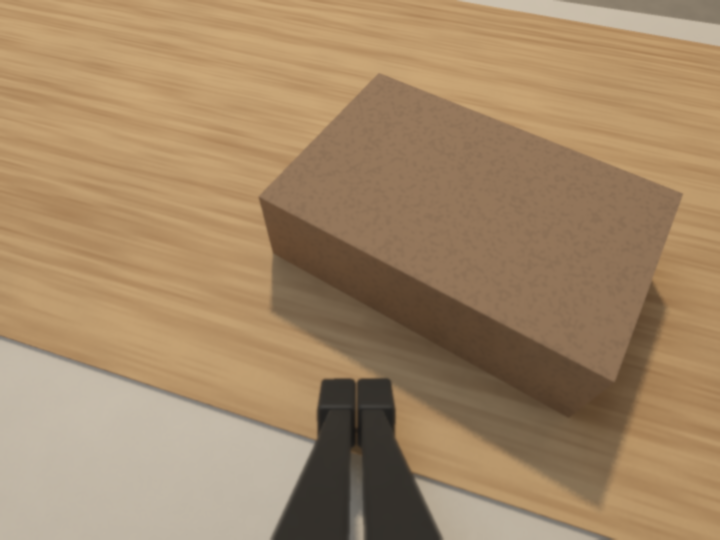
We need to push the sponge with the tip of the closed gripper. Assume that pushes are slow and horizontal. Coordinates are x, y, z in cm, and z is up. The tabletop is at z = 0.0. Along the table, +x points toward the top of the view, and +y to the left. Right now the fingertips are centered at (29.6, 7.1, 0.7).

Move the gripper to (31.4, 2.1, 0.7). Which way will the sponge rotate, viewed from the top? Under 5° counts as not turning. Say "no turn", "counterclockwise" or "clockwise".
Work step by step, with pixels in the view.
The push goes from (356, 397) to (537, 332).
In the view, it goes mostly right.
The center of mass is at (462, 225). Projected to the push's height, it's at (459, 238).
The push's line passes below the center of mass.
Pushing right, below the center of mass, turns it counterclockwise.
Answer: counterclockwise
